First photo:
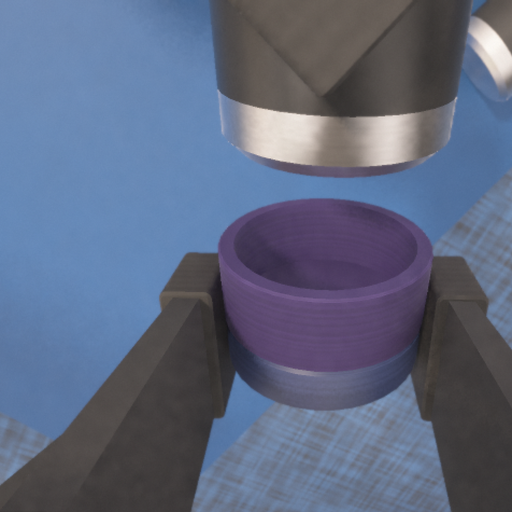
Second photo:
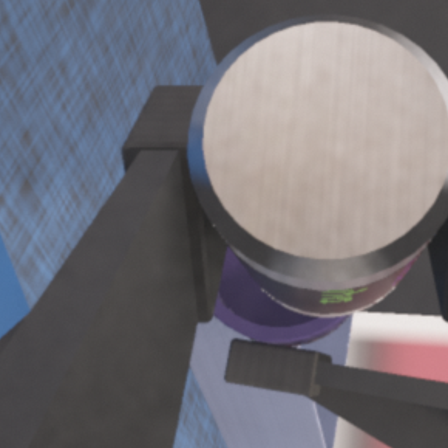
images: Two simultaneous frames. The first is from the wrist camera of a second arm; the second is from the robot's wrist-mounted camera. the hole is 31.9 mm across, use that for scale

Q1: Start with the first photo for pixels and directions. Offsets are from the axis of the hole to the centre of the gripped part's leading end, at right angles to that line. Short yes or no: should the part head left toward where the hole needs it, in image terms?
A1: Yes

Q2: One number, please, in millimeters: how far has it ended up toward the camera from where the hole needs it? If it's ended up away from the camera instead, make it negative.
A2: +9 mm
